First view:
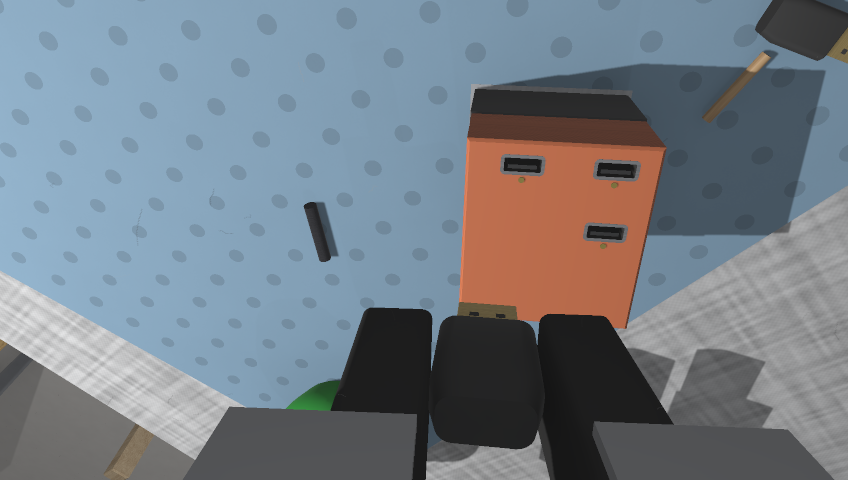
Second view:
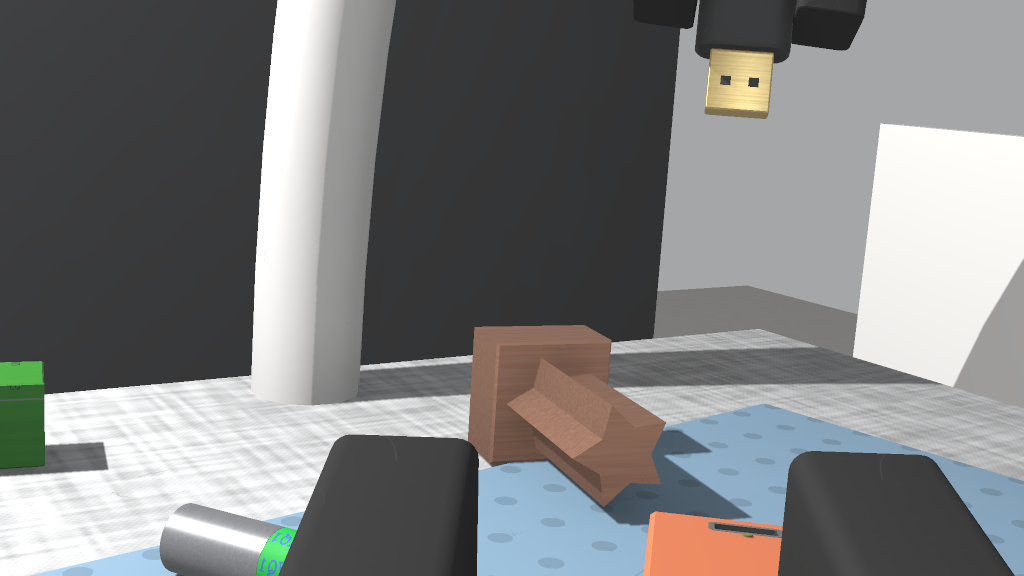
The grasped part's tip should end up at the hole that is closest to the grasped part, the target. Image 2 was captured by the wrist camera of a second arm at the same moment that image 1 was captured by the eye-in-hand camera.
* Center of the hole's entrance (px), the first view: (522, 165)
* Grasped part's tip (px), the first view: (486, 313)
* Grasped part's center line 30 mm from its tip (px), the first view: (485, 391)
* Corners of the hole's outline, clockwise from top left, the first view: (504, 157), (542, 159), (540, 173), (503, 170)
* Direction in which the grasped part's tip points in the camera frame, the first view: [0.10, -0.29, 0.95]
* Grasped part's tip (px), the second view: (736, 113)
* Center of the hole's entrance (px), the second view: (745, 529)
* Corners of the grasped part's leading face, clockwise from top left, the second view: (705, 107), (769, 112), (766, 119), (704, 114)
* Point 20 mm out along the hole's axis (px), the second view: (755, 429)
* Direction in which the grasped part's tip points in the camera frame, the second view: [-0.12, 0.98, -0.14]
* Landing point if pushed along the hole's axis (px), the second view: (698, 528)
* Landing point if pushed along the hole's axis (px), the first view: (493, 174)
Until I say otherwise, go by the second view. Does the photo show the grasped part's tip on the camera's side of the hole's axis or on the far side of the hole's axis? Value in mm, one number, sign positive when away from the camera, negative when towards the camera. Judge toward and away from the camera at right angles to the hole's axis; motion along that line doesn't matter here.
-4.2
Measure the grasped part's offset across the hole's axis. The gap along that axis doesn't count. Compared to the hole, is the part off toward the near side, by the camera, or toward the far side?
Toward the near side, 4.2 mm.
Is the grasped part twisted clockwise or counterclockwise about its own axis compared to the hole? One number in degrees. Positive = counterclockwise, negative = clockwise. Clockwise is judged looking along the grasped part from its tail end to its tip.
0
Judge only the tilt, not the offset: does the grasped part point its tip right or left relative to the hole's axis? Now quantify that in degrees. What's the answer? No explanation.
0°
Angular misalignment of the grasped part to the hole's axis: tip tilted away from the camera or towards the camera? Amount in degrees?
Towards, 11°
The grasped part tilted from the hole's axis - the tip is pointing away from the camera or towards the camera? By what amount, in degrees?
Towards, 11°
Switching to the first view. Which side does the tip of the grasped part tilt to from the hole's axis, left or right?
Left
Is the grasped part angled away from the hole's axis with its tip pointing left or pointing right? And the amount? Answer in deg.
Left, 2°
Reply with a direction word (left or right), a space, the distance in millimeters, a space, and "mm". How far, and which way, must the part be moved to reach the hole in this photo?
right 9.7 mm
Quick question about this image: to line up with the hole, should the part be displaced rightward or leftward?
It should be displaced rightward.
